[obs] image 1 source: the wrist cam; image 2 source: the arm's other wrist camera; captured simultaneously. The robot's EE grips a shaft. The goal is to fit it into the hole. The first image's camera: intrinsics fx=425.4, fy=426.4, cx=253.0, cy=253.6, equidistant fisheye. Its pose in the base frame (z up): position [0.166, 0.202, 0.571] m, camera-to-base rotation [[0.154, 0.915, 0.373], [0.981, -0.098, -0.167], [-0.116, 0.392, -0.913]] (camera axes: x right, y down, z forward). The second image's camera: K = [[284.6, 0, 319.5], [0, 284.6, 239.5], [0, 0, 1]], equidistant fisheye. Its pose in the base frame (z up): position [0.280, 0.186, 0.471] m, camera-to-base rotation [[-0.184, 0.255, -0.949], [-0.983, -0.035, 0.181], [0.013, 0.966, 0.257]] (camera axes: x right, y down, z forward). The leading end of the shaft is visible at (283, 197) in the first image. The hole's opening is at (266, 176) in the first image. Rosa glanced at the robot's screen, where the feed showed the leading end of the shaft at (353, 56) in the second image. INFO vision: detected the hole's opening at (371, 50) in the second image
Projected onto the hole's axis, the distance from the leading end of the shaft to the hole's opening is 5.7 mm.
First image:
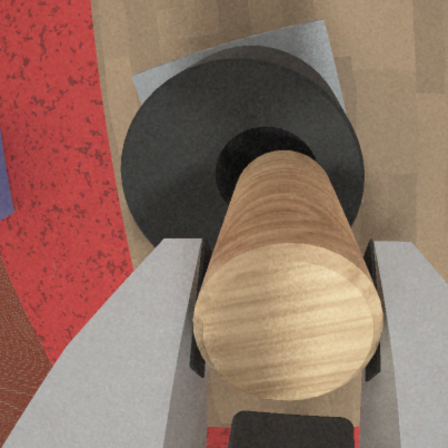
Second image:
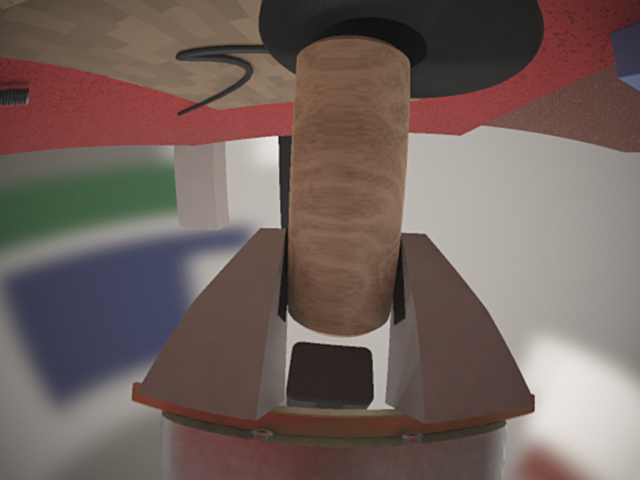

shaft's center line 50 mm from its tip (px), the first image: (286, 266)
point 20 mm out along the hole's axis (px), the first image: (263, 202)
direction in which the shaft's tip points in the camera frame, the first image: [0.06, -0.42, 0.91]
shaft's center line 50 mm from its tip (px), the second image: (344, 230)
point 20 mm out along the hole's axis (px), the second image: (372, 108)
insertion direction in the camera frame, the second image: [0.03, -0.99, -0.10]
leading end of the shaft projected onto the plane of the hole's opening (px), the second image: (353, 41)
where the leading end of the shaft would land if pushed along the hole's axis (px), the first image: (283, 189)
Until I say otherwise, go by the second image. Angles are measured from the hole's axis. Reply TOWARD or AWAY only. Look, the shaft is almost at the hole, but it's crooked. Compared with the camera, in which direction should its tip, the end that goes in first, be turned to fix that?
AWAY
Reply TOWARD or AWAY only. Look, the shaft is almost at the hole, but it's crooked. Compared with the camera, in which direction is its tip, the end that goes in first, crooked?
TOWARD
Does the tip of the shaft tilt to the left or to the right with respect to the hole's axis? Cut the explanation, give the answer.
right
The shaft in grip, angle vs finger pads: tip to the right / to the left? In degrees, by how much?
right, 1 deg
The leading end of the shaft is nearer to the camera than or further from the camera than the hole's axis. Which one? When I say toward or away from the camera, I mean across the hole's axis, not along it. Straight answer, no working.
nearer
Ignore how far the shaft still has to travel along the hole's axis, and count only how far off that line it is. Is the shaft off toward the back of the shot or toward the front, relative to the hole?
Toward the front
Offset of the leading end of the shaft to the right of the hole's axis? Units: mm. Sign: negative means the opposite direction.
-5.2
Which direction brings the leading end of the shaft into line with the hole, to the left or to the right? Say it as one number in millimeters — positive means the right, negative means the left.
5.2
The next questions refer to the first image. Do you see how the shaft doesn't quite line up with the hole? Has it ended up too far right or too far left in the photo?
It's ended up too far right.
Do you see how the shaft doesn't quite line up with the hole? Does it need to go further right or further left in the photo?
It needs to go further left.
